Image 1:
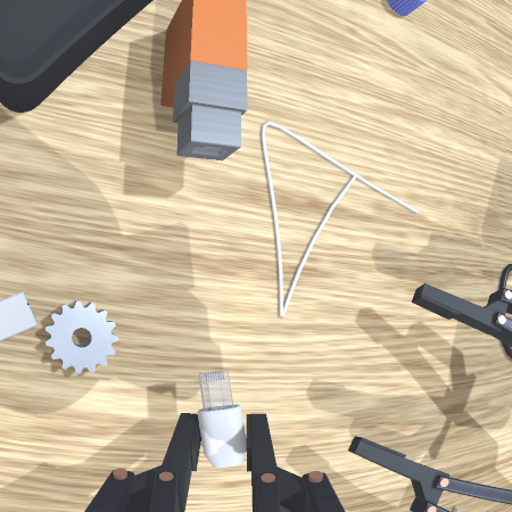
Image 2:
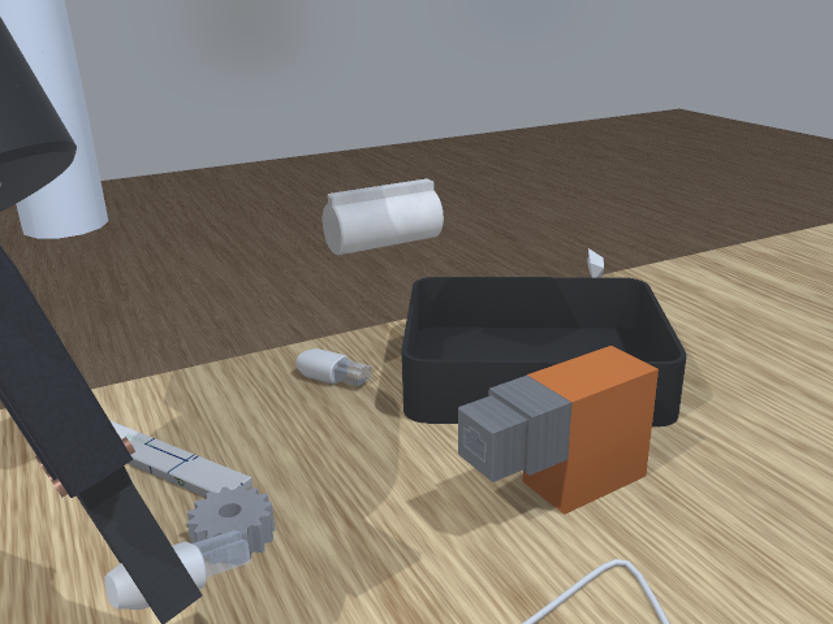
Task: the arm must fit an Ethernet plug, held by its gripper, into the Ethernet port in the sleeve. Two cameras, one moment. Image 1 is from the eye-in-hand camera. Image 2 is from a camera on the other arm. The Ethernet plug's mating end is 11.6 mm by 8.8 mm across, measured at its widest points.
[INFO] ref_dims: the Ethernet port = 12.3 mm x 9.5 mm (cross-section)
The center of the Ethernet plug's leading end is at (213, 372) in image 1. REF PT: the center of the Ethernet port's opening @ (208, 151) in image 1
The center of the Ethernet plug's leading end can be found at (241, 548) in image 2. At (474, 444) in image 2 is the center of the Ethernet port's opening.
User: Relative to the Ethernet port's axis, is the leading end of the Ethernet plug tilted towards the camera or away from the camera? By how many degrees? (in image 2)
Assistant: Away, 9°
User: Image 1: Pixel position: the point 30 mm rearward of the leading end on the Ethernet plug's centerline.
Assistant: (224, 443)
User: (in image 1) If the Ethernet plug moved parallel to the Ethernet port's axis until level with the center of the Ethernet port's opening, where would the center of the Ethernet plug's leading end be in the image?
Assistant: (212, 154)
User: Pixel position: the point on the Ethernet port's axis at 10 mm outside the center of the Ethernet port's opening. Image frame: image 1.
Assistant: (207, 174)
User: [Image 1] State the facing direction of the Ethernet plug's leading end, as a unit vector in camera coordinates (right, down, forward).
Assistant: [-0.15, -0.92, 0.36]
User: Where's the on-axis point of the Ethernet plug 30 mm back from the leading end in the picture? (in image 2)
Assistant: (145, 580)
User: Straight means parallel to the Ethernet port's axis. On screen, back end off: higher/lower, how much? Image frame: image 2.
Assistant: Higher, 3°
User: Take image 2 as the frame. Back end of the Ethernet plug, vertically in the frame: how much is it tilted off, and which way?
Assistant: 3°, up
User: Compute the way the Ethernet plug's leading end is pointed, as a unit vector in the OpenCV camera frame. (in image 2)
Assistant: [0.79, -0.13, 0.60]
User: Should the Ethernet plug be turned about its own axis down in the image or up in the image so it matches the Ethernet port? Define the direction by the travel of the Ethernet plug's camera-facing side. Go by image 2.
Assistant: Down
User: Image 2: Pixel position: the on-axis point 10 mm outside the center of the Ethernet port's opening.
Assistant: (452, 453)
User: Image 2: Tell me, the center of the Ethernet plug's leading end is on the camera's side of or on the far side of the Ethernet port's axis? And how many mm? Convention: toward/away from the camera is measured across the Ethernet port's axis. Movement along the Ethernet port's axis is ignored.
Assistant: Camera's side, 0.6 mm
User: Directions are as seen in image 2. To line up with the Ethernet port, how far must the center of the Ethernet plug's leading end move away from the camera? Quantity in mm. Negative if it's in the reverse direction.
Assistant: 0.6
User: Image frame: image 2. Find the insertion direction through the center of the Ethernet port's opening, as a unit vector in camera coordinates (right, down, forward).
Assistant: [0.84, -0.23, 0.48]
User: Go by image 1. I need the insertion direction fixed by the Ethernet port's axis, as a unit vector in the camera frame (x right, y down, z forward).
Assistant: [-0.01, -0.96, 0.27]
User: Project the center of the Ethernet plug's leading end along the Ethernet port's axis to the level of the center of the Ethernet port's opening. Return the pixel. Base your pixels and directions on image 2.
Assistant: (479, 454)
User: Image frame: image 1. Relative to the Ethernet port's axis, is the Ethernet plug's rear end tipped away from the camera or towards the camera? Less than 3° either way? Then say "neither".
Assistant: Towards
